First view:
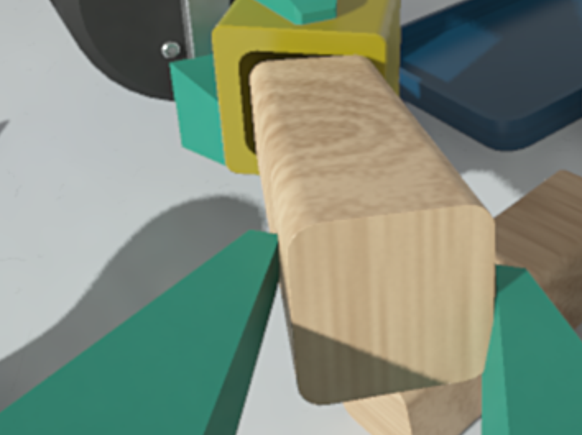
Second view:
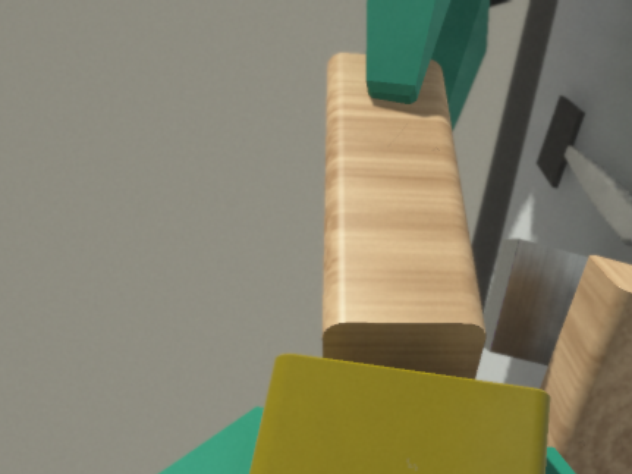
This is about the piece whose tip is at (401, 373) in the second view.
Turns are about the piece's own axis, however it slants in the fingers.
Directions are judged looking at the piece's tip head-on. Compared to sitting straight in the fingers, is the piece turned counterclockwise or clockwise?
Clockwise
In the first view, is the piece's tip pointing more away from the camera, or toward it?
Away
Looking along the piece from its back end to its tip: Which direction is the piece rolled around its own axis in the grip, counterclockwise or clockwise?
Counterclockwise
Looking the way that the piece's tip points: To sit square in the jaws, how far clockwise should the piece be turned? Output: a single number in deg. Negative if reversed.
+9.1
